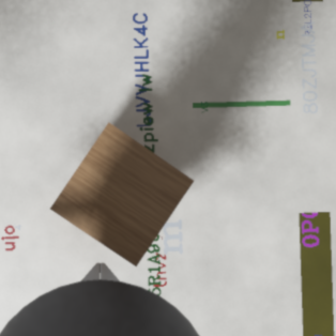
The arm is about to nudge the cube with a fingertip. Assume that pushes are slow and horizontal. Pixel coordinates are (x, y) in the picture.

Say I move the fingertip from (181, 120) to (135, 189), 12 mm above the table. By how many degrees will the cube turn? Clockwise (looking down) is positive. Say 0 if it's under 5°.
26
